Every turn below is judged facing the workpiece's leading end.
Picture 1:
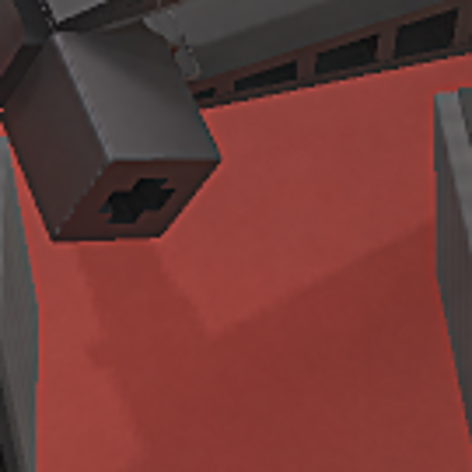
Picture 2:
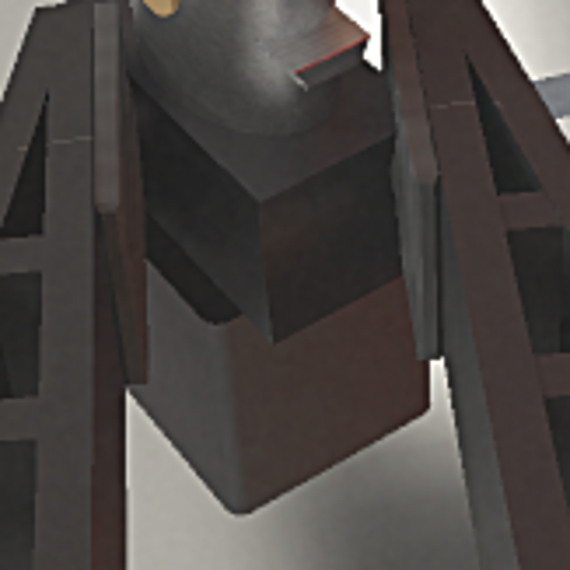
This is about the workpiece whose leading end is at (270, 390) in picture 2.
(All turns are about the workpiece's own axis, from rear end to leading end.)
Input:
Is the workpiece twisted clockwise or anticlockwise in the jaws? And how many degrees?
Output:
30 deg clockwise
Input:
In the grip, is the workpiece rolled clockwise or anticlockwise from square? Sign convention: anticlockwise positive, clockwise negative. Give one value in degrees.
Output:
-30
